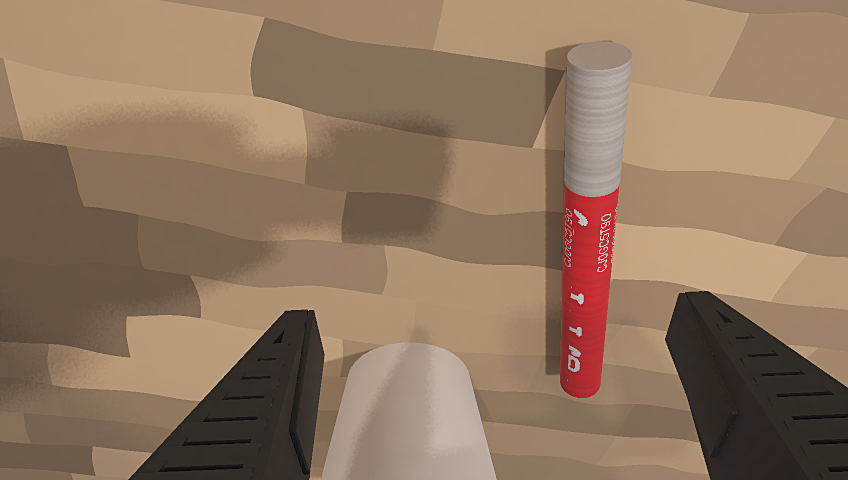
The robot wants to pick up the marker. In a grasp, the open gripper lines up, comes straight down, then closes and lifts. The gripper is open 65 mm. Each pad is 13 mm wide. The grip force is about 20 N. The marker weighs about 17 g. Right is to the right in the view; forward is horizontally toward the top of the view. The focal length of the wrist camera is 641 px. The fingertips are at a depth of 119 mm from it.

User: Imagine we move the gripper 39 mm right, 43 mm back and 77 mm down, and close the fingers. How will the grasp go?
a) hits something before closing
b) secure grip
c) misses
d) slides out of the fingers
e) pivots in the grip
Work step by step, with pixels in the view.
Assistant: Open fingertips: [481, 233] and [685, 223]
Their height above the table: 7 mm
Way in: clear.
The fingers overlap it by 9 mm from their tips.
Width at the pads: 16 mm
Once gripped, the pads press on it head-on.
Weight: about 17 g
Center of mass: [587, 252], 10 mm horizontally from the middle of where it's gripped
The pads can hold that.
Answer: b

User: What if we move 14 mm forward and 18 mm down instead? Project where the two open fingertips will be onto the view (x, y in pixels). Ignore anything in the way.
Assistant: [321, 215] and [660, 198]

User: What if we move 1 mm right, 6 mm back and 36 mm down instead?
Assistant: [341, 233] and [619, 220]

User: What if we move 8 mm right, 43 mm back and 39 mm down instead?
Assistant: [381, 327] and [617, 316]

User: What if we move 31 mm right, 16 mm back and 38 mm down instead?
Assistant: [466, 253] and [730, 241]

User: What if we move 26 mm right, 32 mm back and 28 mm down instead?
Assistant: [449, 327] and [708, 315]

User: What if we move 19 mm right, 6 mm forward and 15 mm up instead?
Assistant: [425, 378] and [827, 360]

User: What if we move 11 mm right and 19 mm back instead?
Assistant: [385, 393] and [703, 379]

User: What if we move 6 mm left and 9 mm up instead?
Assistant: [282, 372] and [654, 355]
